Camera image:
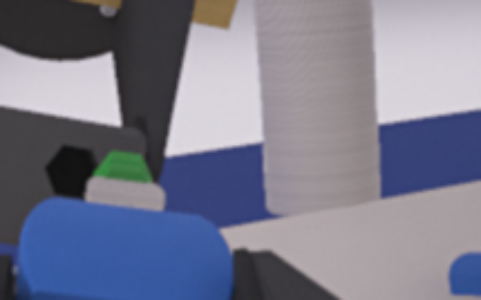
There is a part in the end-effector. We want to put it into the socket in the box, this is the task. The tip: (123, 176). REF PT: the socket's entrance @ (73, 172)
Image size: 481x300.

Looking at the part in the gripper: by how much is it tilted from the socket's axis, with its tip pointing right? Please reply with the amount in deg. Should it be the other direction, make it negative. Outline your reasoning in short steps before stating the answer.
Tip at (123, 176)
50 mm back along its center line: (123, 269)
If it were straight, that would be at (170, 195)
The difference has a component of 44.9 px left
At about 6.58 px/mm, that's 44.9 / 6.58 = 6.8 mm
Its tail end leans asin(6.8 / 50) = 8° that way, so its tip points right
So: +8
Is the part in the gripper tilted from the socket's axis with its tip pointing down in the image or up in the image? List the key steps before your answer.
Tip at (123, 176)
50 mm back along its center line: (123, 269)
If it were straight, that would be at (170, 195)
The difference has a component of 74.6 px down in the image
At about 6.64 px/mm, that's 74.6 / 6.64 = 11.2 mm
Its tail end leans asin(11.2 / 50) = 13° that way, so its tip points up in the image
So: up
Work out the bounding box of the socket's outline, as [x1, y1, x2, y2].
[45, 144, 101, 199]
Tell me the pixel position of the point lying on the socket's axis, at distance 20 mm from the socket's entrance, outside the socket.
(84, 178)
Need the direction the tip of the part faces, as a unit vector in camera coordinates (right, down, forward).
[-0.03, -0.37, 0.93]
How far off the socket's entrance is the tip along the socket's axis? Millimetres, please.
Can't tell exactly from nearly end-on: about 0 to 23 mm. A look from the side would help.
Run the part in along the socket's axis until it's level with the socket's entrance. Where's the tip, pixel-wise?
(117, 174)
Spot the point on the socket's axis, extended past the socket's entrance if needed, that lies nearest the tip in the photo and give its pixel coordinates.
(77, 174)
